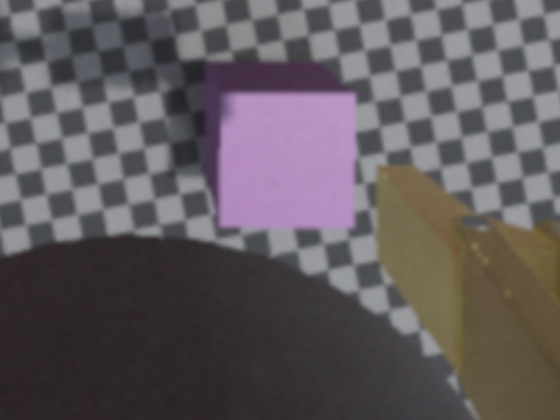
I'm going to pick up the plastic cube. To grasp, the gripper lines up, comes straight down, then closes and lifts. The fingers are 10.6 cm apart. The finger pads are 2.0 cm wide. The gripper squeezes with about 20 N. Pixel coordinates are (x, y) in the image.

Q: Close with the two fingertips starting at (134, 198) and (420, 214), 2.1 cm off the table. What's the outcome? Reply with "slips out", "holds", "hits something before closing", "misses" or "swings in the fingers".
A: holds
